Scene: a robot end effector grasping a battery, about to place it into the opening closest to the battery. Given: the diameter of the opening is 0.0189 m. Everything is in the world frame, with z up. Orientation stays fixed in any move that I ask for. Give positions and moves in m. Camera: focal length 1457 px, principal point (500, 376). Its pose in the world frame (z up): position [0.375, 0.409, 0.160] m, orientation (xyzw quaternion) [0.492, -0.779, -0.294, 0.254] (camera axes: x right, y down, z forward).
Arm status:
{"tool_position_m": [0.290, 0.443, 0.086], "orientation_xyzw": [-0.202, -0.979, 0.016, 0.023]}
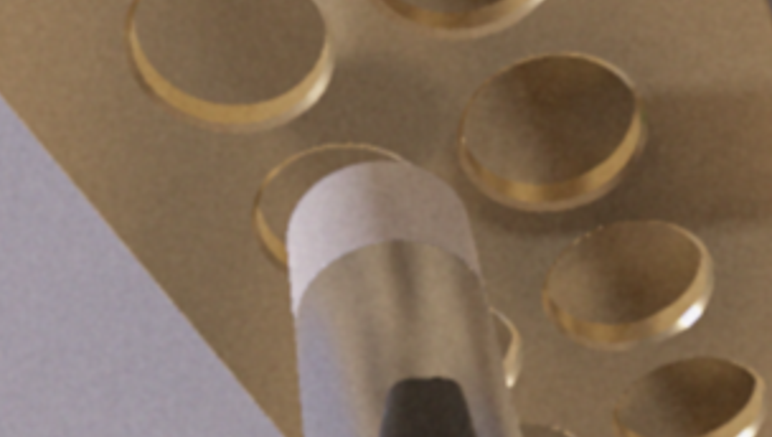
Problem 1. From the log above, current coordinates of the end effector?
[0.290, 0.443, 0.086]
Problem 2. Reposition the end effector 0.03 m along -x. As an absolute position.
[0.260, 0.443, 0.086]
